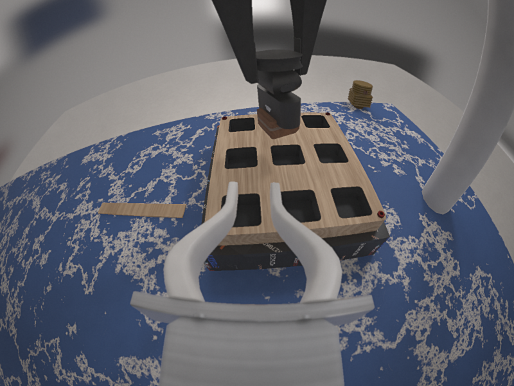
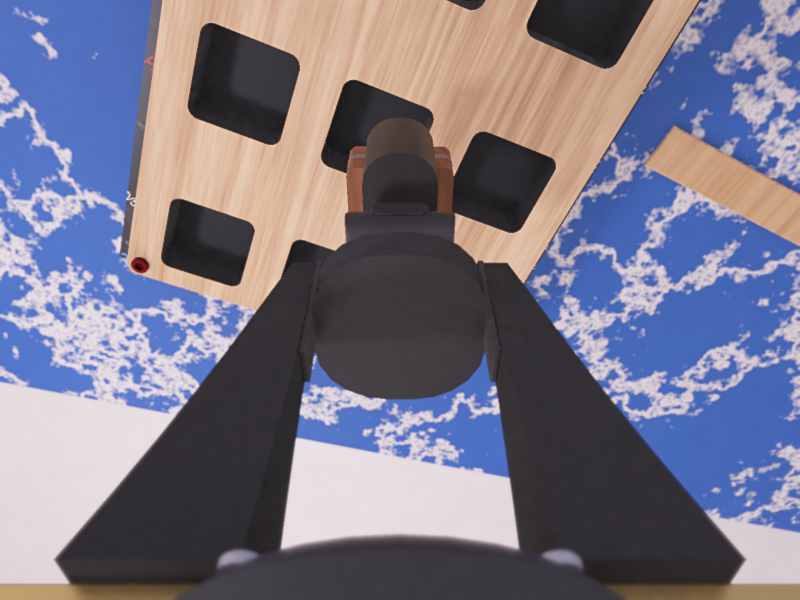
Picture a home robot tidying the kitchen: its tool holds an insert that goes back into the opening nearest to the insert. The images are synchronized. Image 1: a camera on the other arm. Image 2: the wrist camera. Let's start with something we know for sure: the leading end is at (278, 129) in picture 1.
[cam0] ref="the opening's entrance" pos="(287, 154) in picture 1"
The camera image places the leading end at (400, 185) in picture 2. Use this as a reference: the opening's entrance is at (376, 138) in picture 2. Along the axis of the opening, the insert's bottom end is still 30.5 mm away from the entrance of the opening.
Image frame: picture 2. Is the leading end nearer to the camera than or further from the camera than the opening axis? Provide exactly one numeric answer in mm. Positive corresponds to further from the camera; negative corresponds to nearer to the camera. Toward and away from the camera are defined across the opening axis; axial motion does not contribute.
2.7
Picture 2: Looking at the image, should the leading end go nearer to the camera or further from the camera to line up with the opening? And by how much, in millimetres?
Nearer, 2.7 mm
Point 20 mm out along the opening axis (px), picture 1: (288, 138)
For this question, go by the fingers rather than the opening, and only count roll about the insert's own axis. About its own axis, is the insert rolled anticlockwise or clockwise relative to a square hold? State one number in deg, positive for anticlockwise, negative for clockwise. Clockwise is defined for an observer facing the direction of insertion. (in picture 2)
0
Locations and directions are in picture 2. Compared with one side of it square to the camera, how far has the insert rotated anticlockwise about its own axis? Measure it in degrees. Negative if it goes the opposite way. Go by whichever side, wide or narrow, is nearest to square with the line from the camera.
0
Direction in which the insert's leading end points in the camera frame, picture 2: [0.00, -0.61, 0.79]
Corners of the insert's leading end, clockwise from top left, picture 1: (260, 127), (283, 120), (296, 132), (272, 139)
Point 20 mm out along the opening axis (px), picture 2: (372, 160)
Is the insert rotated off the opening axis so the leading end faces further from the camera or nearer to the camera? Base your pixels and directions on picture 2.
Nearer
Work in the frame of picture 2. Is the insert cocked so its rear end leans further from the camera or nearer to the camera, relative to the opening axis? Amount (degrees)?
Further, 2 deg
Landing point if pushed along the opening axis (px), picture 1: (277, 154)
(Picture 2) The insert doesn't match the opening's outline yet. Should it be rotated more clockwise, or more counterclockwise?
It should be rotated more clockwise.
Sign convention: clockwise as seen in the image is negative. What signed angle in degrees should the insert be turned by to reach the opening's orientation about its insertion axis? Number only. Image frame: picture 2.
-21
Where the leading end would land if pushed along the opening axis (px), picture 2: (401, 148)
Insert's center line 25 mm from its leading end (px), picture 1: (277, 105)
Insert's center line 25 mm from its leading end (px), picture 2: (400, 226)
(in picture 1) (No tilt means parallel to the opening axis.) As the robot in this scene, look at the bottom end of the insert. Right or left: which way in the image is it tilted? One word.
right
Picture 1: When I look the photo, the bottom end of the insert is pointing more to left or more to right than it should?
right
